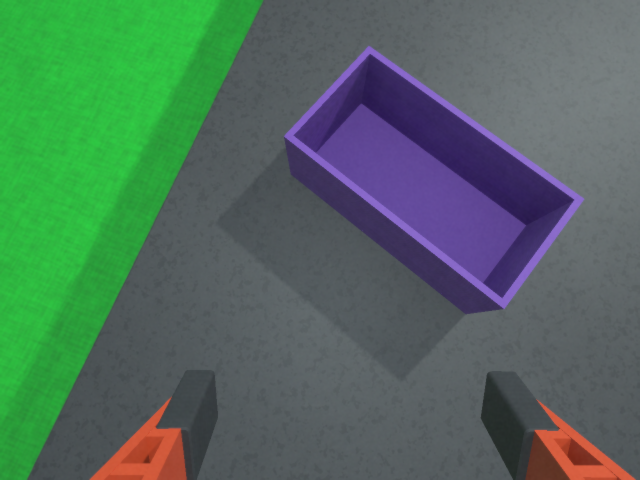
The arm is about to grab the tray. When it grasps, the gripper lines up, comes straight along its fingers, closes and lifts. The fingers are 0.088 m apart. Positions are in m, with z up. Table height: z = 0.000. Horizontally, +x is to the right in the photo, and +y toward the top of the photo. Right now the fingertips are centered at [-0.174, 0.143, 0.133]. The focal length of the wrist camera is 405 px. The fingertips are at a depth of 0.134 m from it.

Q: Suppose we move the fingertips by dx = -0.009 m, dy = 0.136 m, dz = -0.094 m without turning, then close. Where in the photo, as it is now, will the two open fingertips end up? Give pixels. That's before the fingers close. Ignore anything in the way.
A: [252, 145] and [391, 145]

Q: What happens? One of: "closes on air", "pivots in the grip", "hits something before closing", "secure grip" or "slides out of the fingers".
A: secure grip

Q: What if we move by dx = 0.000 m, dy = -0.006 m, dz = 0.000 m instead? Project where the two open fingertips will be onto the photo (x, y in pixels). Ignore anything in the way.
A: [215, 415] and [484, 416]

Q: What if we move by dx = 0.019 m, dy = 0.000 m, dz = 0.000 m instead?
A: [273, 394] and [539, 395]

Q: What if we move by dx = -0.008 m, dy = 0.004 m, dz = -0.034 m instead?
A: [218, 371] and [430, 372]

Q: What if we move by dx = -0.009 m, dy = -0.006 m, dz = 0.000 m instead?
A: [189, 412] and [458, 414]
